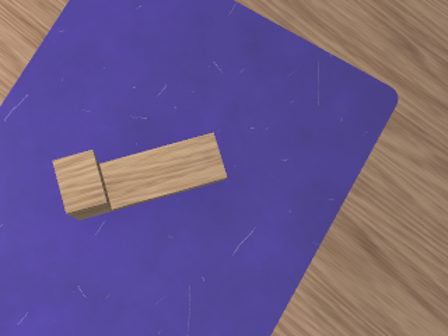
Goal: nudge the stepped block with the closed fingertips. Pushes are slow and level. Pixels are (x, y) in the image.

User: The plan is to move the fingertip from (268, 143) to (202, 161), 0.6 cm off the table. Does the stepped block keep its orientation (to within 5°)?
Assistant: Yes.

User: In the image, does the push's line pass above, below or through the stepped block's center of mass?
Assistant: Through it

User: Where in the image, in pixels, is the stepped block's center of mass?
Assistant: (121, 180)

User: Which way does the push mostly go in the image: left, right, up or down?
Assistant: left
